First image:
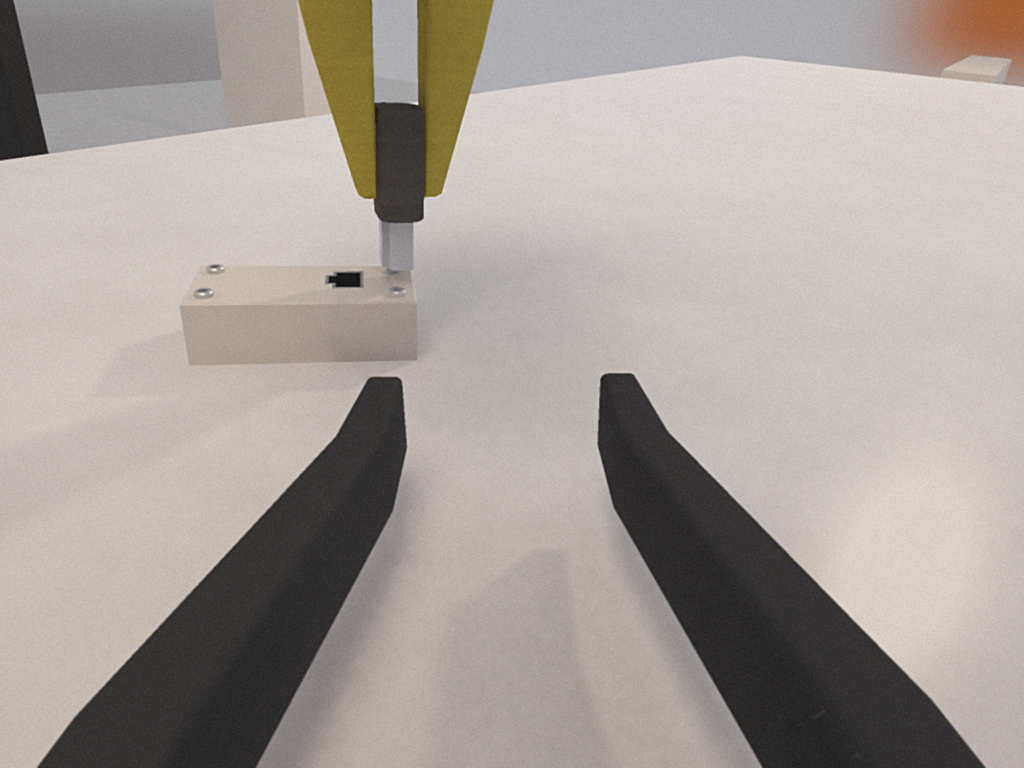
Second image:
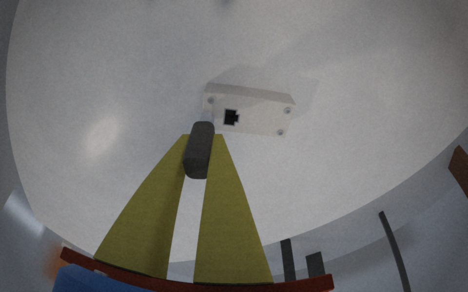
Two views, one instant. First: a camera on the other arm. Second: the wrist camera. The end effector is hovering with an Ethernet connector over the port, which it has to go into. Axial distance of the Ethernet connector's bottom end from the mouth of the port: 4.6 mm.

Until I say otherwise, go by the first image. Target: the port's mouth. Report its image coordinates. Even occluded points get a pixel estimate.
(348, 279)

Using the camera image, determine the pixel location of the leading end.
(399, 264)

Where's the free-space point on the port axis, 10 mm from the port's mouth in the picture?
(346, 247)

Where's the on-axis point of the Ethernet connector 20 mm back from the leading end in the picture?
(398, 198)

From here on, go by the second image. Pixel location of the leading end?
(207, 119)

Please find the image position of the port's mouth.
(229, 117)

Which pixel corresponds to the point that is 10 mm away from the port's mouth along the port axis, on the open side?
(229, 125)

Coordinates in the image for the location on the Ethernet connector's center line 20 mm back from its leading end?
(203, 137)

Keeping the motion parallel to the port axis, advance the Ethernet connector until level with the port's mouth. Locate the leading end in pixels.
(208, 115)

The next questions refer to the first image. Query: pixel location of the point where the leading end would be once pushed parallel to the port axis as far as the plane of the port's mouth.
(399, 278)

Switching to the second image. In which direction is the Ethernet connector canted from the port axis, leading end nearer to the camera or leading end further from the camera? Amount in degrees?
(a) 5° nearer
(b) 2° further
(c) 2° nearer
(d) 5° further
c
